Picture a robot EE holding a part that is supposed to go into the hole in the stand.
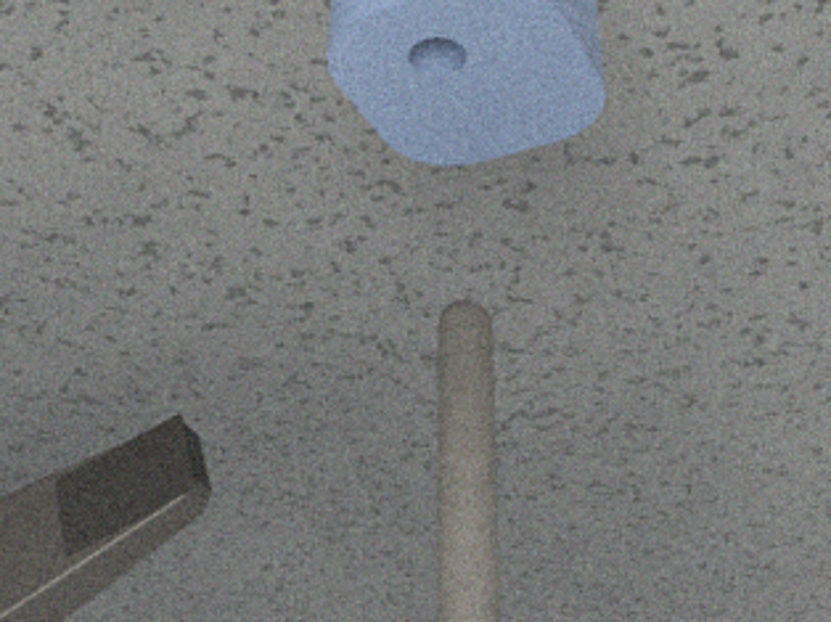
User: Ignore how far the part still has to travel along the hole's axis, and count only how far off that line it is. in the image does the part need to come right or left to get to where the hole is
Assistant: left
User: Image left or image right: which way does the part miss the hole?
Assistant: Image right
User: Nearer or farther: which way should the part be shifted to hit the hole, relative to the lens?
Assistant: Nearer
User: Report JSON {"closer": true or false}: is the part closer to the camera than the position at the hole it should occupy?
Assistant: {"closer": false}
